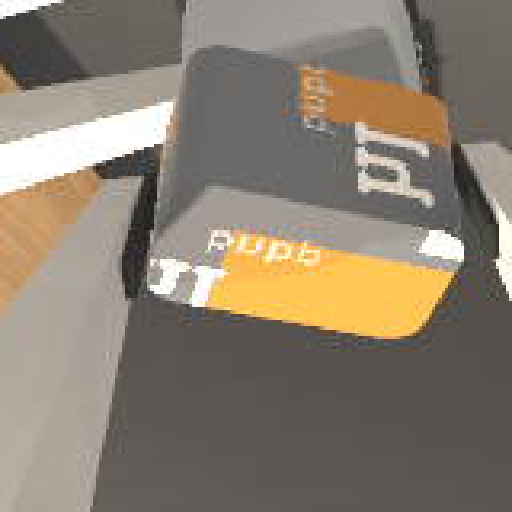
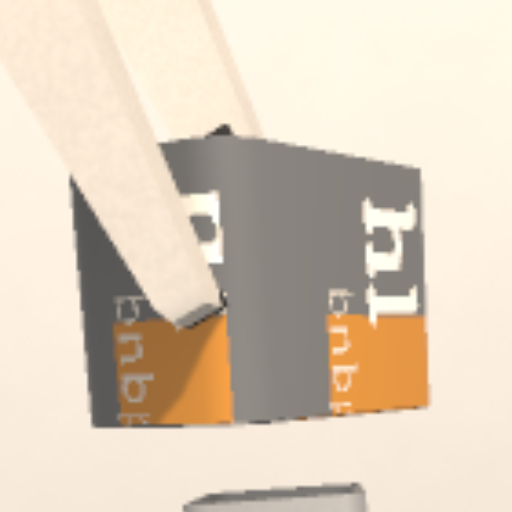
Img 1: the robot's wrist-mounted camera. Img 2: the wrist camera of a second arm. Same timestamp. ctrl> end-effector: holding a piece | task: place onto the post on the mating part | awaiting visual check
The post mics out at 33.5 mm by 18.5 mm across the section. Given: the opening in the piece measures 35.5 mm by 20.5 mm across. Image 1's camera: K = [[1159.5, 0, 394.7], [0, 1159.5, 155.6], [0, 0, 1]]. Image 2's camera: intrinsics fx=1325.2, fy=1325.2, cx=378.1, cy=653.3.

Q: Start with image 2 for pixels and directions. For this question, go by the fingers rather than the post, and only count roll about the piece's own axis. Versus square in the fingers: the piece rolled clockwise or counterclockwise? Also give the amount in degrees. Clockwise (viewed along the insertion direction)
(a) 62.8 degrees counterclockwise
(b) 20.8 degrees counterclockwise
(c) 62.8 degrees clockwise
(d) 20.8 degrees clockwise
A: d

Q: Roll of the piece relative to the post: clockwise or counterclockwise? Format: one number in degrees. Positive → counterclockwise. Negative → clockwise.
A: -35.2

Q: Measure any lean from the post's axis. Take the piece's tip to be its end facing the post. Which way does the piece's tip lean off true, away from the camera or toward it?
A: Away

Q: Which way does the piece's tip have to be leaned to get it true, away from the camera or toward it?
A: Toward

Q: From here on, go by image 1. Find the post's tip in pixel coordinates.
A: (304, 91)

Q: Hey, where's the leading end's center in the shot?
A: (305, 127)

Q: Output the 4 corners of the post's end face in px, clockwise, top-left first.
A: (174, 75), (395, 13), (427, 107), (220, 163)

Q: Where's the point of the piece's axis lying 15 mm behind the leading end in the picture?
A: (305, 203)

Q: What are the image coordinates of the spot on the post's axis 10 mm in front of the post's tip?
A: (306, 136)

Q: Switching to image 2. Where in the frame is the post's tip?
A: (279, 493)

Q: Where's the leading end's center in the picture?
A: (270, 417)

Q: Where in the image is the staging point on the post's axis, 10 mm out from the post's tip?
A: (272, 402)

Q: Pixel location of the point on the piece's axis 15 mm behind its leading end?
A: (261, 276)

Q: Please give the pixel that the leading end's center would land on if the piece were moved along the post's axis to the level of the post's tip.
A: (276, 493)

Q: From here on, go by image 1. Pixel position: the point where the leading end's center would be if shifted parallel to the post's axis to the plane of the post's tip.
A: (303, 90)
